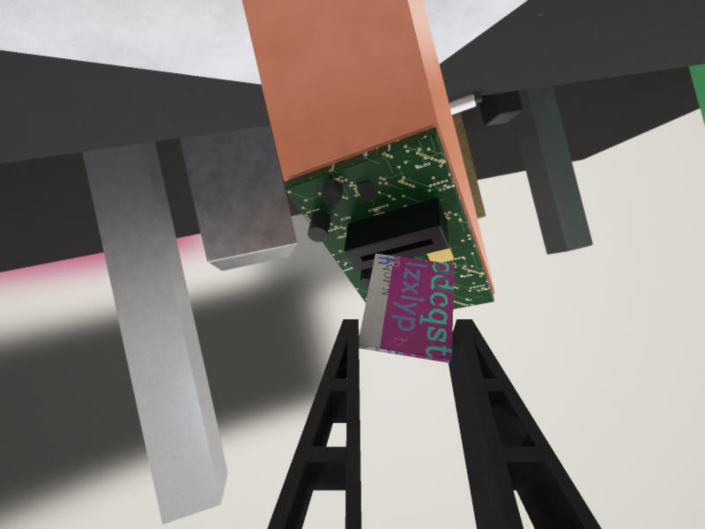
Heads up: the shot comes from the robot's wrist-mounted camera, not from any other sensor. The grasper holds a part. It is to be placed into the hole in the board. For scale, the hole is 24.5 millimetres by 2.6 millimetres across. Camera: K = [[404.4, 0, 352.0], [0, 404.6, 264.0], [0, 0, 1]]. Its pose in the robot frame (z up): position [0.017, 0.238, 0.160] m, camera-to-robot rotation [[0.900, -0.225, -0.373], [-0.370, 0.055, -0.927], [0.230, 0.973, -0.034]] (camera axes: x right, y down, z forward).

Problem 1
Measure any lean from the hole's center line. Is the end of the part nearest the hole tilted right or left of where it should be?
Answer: right
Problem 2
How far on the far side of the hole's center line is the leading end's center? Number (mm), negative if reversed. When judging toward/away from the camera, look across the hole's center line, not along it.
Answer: -2.1
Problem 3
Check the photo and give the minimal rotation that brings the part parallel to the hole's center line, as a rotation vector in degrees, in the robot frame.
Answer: [0, 4, -4]
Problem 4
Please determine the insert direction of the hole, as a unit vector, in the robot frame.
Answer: [0.00, -0.69, -0.72]
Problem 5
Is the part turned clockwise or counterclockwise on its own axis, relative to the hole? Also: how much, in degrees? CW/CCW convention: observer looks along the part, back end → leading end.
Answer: 25° clockwise
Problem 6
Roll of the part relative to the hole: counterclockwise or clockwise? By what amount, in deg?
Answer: 25° clockwise
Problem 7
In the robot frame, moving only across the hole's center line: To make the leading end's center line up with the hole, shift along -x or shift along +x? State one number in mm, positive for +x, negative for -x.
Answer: -6.2
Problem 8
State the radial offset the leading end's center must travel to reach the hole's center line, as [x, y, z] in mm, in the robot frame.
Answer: [-6.2, 0.1, -0.1]
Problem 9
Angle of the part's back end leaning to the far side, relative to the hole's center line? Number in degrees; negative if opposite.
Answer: 2
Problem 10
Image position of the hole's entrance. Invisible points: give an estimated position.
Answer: (395, 250)
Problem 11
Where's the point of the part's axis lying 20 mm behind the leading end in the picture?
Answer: (408, 315)
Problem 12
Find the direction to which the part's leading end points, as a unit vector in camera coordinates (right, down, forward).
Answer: [0.18, -0.76, 0.63]
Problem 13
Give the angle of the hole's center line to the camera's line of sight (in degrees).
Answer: 46
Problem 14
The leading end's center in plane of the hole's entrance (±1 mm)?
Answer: No
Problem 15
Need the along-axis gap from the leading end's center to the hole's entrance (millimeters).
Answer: 6.2
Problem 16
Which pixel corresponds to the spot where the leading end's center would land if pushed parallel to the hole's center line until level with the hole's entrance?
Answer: (414, 246)
